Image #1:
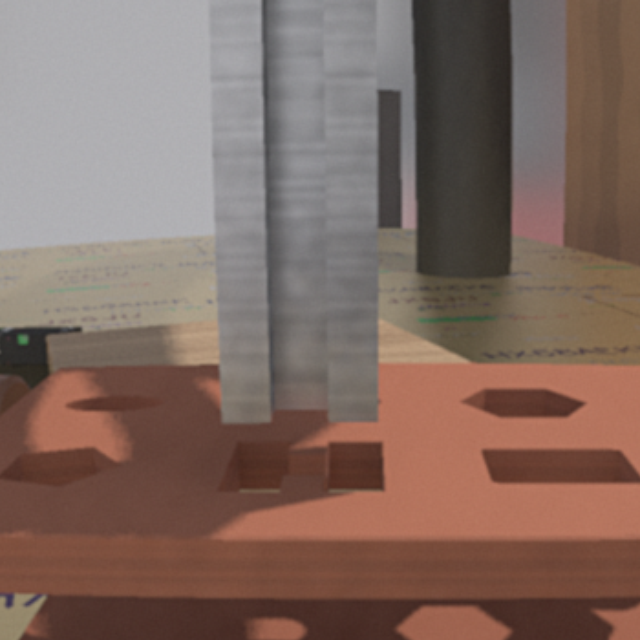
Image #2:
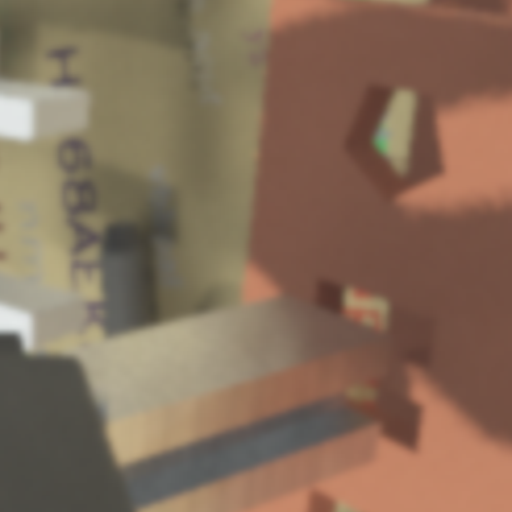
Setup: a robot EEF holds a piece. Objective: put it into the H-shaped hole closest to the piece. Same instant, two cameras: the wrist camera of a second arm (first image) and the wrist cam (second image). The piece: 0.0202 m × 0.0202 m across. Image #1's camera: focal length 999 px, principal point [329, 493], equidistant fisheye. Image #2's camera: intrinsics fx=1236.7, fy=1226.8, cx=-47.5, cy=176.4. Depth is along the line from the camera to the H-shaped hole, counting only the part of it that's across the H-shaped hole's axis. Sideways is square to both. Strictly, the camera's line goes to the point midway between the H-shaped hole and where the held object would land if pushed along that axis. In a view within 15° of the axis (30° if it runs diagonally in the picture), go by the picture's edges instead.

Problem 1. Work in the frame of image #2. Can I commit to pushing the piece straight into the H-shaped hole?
Yes. It's lined up and straight, so slide it straight in.
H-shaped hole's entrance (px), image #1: [305, 464]
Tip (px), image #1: [304, 402]
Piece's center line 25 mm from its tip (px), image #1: [301, 221]
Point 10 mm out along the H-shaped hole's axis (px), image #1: [304, 396]
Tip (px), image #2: [328, 375]
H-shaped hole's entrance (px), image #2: [365, 362]
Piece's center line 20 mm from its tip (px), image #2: [237, 404]
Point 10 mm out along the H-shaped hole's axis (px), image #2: [323, 376]
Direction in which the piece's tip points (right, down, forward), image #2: [0.83, -0.12, 0.55]
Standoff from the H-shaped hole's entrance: 9.0 mm
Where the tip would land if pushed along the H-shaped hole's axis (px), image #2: [366, 362]
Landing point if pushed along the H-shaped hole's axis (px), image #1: [305, 464]
